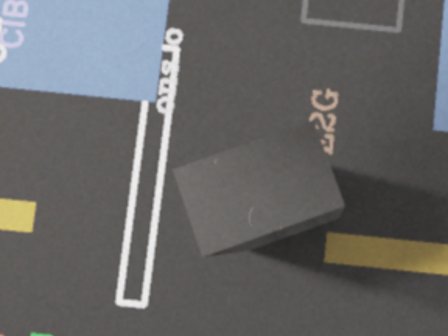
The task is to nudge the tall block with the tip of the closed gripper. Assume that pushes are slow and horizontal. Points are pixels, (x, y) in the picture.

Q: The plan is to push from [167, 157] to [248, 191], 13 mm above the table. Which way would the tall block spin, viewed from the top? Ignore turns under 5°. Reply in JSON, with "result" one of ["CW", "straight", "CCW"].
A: {"result": "CCW"}
